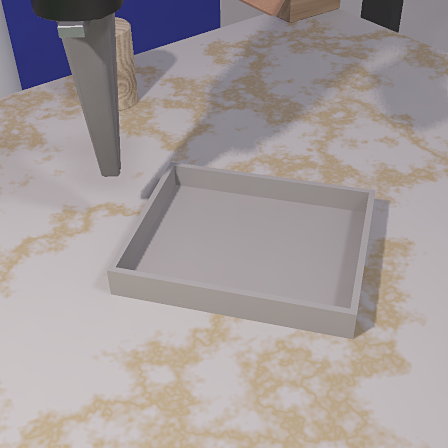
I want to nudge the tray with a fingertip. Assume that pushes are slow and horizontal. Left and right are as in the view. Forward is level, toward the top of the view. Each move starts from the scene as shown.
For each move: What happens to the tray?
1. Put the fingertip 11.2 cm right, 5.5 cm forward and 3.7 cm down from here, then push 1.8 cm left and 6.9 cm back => It slides along with almost no turn.
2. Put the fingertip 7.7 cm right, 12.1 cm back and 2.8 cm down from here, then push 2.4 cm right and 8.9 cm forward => It slides, and turns counterclockwise by about 15° (seen from above).
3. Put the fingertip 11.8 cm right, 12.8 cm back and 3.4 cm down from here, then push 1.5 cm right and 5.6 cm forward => It slides, and turns counterclockwise by about 15° (seen from above).
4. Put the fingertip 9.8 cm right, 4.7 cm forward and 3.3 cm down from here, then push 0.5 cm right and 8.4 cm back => It slides, and turns clockwise by about 10° (seen from above).
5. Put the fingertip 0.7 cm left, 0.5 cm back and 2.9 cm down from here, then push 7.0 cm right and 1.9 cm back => It slides along with almost no turn.
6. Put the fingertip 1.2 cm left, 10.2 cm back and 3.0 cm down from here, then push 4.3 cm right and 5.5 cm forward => It slides, and turns clockwise by about 15° (seen from above).
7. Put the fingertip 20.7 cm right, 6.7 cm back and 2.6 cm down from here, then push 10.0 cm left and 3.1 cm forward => It slides along with almost no turn.
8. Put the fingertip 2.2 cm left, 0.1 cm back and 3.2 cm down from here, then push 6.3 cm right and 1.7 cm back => It slides along with almost no turn.
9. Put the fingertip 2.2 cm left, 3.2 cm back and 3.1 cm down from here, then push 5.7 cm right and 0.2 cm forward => It slides along with almost no turn.
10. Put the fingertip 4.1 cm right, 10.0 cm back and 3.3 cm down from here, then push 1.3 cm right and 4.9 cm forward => It slides, and turns clockwise by about 15° (seen from above).
